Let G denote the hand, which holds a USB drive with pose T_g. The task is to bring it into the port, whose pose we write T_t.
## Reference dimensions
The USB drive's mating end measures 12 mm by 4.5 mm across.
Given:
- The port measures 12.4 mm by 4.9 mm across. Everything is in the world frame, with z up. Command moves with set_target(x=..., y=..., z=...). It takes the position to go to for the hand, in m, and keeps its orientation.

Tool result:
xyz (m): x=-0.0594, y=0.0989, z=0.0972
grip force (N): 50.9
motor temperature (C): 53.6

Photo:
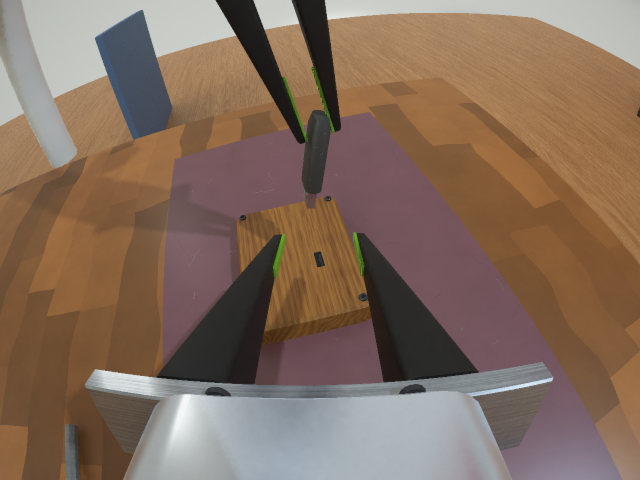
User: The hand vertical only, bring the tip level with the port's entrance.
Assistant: set_target(x=-0.0594, y=0.0989, z=0.0583)
